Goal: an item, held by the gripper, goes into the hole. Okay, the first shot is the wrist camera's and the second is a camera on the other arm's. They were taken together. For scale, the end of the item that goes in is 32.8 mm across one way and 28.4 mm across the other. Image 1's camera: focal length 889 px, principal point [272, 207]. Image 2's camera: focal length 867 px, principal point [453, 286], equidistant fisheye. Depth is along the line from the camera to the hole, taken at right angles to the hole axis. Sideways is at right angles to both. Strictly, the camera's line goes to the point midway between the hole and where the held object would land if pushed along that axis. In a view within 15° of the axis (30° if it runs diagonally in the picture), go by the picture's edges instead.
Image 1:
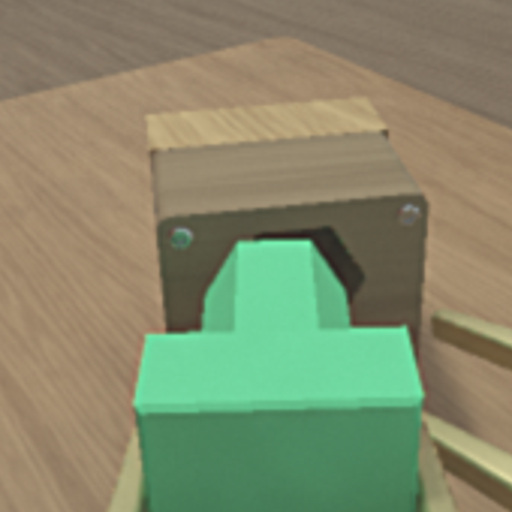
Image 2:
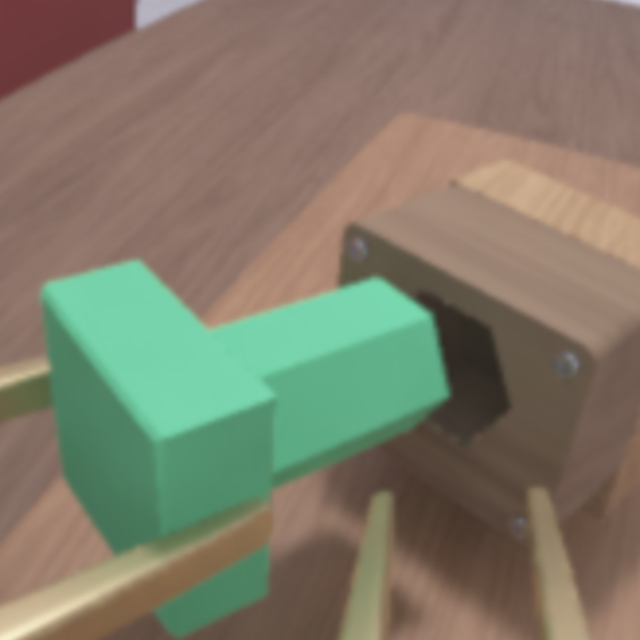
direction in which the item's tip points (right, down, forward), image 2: [0.71, -0.24, 0.66]
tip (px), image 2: [394, 354]
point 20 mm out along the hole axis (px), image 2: [381, 407]
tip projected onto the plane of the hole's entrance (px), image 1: [269, 272]
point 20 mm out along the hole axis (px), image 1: [310, 333]
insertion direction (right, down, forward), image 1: [-0.15, -0.47, 0.87]
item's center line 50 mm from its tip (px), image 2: [182, 434]
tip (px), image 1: [275, 293]
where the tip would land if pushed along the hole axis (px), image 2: [423, 338]
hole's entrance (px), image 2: [443, 370]
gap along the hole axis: 9.5 mm
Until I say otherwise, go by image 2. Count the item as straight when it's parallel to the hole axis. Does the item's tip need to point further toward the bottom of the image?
No
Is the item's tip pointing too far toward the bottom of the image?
Yes
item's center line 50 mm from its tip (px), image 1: [279, 442]
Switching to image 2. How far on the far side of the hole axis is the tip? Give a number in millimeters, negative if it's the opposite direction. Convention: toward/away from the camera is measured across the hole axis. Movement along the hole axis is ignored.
0.4
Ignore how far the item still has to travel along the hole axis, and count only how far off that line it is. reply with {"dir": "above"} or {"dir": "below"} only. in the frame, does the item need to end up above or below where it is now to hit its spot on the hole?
{"dir": "below"}
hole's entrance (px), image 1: [295, 285]
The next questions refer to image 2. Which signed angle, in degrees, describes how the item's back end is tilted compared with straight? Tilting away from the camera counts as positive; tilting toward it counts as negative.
+5°
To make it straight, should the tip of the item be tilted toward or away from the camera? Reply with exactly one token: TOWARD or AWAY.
AWAY
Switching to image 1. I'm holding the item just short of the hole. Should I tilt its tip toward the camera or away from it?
Toward the camera.
